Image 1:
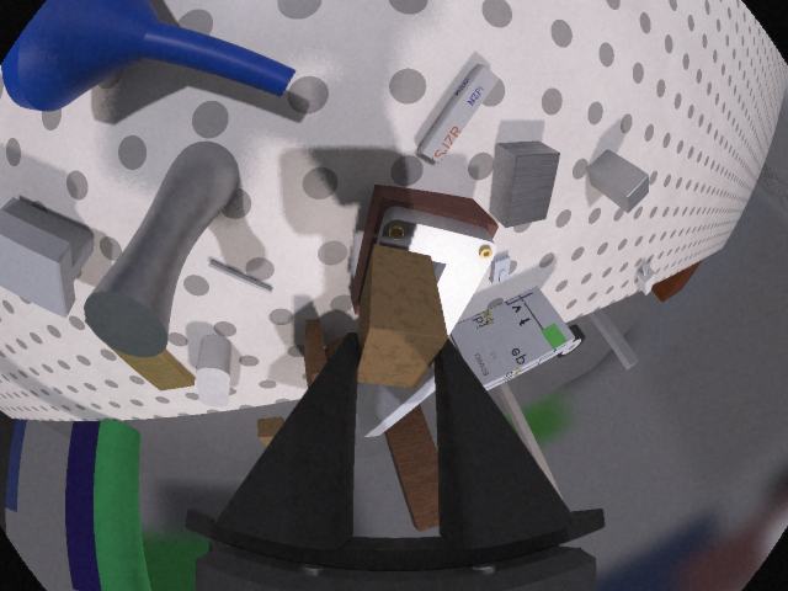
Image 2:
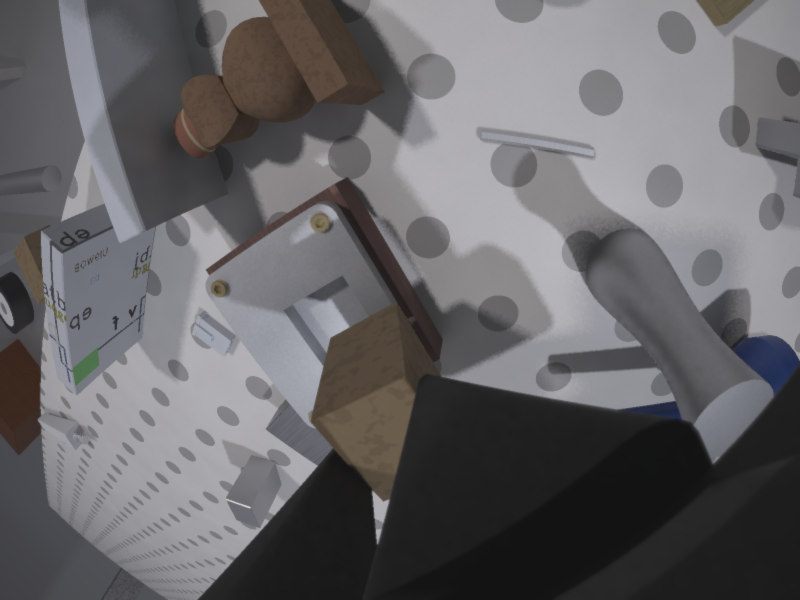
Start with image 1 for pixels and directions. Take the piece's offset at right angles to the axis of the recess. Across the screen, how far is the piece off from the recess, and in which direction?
8.3 mm to the left

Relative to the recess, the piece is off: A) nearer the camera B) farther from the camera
A

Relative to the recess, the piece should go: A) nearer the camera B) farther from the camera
B

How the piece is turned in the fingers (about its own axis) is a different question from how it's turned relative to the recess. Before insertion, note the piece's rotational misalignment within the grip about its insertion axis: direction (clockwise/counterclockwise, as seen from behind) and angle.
Clockwise, 14°
